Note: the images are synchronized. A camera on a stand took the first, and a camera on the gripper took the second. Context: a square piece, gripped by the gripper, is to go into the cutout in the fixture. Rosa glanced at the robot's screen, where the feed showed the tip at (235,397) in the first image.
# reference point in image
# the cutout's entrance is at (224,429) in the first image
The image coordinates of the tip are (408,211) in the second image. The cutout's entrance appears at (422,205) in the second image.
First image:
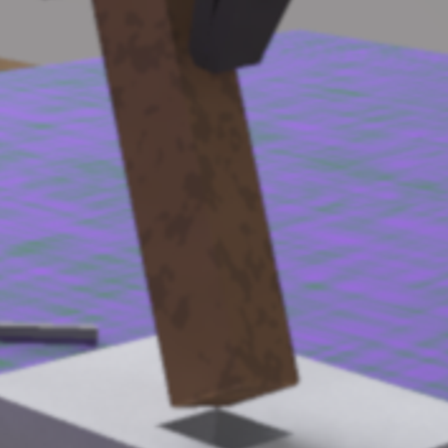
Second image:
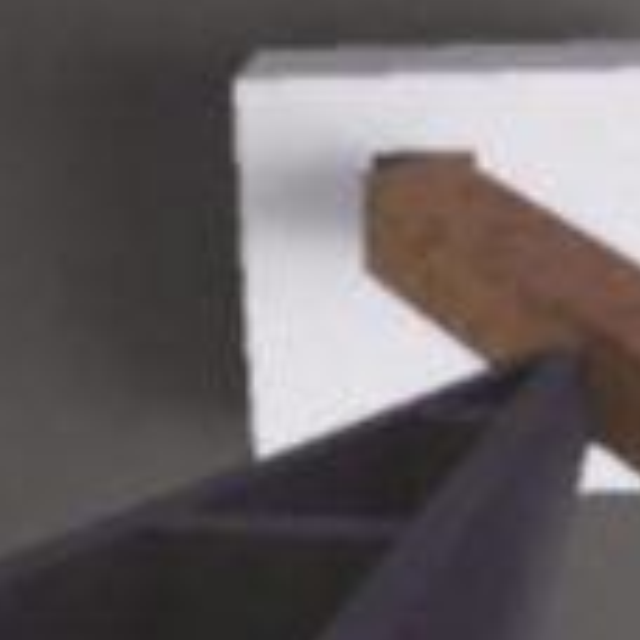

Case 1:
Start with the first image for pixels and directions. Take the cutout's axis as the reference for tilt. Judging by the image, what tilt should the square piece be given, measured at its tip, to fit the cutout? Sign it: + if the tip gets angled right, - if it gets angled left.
-17°

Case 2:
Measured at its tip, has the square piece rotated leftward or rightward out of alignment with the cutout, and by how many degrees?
Rightward, 17°

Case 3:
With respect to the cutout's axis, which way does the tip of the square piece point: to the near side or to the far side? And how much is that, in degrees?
near side, 26 degrees

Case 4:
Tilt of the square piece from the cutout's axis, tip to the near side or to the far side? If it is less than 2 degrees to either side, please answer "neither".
near side

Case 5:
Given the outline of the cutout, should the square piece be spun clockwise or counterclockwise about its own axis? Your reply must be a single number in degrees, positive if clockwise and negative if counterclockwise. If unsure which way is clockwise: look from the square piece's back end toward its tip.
0

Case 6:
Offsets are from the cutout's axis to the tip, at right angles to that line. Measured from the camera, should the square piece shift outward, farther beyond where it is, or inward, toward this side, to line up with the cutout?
Outward

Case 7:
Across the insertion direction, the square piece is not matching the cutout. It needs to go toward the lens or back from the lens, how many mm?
Back from the lens, 1 mm.

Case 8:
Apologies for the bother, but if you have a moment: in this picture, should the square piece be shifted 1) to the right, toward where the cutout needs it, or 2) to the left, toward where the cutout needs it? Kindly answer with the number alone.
2

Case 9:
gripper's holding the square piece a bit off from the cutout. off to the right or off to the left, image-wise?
to the right
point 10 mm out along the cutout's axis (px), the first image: (233,344)
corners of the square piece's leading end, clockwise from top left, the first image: (170,409), (241,386), (301,385), (230,407)
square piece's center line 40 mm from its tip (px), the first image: (167,53)
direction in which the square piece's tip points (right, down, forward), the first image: [0.18, 0.98, -0.12]
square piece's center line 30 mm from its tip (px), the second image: (582,328)
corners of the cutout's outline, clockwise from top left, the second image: (363,150), (477,147), (480,259), (367,262)
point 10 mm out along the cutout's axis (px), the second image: (421,228)
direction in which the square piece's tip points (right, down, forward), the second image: [-0.63, -0.30, 0.72]
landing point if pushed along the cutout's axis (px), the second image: (408,202)
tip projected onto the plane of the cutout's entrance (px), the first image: (231,433)
